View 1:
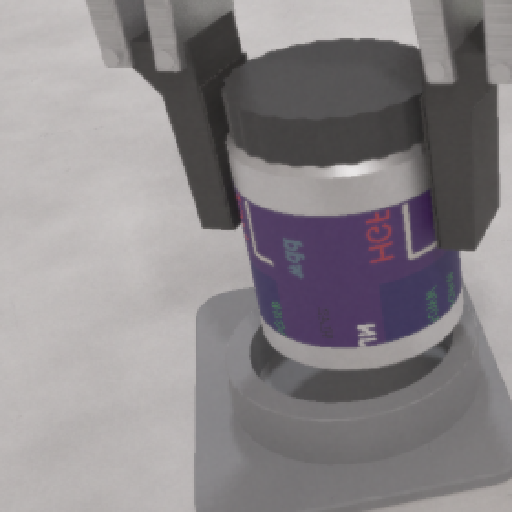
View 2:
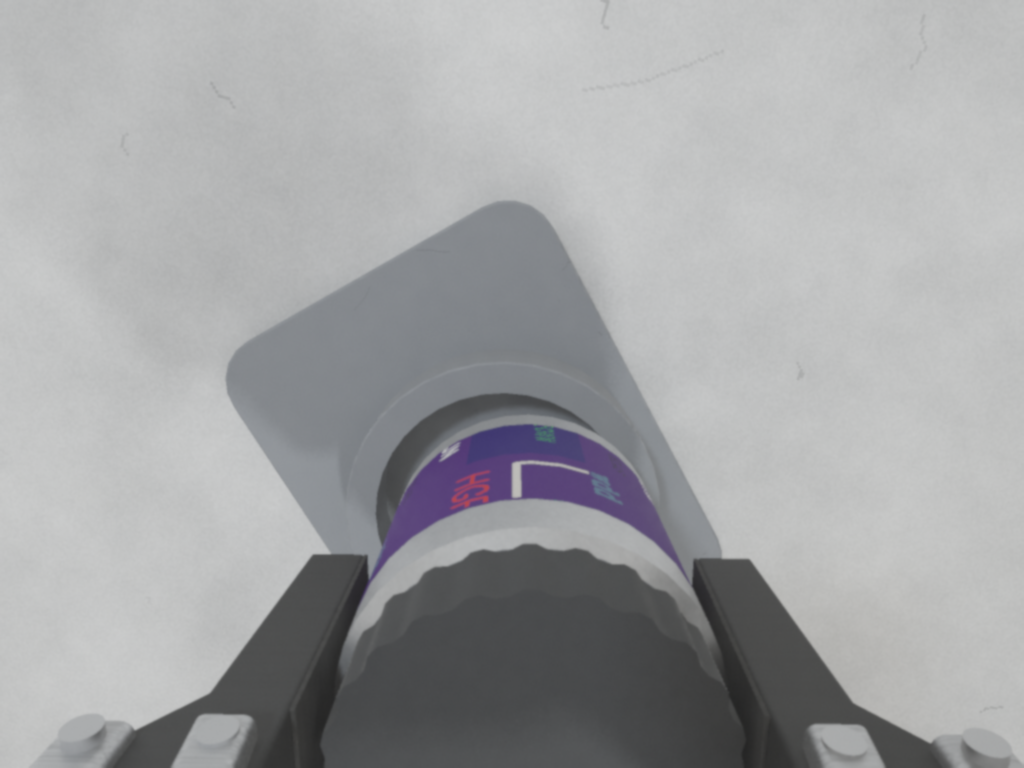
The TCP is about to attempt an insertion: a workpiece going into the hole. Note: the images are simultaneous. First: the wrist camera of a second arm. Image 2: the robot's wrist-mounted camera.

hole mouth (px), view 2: (502, 516)
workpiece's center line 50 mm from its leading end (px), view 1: (342, 153)
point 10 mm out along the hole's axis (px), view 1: (348, 309)
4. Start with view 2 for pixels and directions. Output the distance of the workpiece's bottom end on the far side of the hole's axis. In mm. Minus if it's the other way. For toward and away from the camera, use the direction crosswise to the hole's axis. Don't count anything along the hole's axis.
1
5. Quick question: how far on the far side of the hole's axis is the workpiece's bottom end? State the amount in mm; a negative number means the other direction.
1
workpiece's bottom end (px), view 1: (364, 314)
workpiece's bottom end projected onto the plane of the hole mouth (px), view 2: (524, 518)
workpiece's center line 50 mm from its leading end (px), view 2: (529, 678)
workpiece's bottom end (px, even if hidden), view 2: (525, 536)
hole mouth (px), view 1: (352, 338)
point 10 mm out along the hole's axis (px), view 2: (502, 535)
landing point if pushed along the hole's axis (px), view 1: (367, 341)
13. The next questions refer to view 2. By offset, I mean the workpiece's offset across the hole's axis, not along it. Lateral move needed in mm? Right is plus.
-5 mm
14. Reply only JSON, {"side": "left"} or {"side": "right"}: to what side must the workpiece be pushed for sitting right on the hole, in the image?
{"side": "left"}
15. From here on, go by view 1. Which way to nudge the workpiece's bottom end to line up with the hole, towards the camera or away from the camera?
away
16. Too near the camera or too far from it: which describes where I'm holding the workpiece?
Too near the camera.
